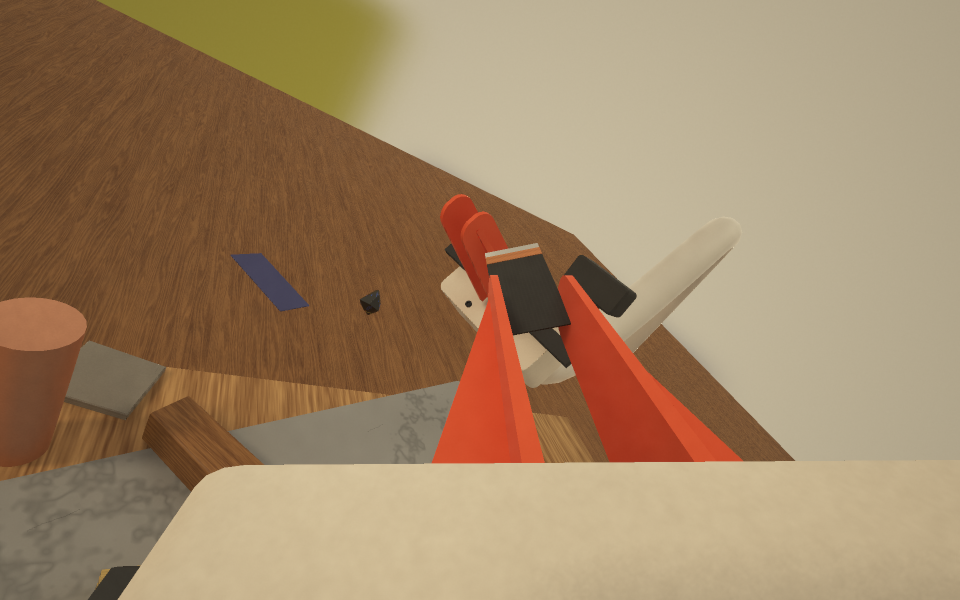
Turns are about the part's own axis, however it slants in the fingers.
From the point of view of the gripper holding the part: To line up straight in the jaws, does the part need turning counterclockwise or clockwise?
Clockwise
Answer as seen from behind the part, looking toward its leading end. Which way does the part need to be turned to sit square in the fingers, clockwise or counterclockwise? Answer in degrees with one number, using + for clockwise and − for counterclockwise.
12
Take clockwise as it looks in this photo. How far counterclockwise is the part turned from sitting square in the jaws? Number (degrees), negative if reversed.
12
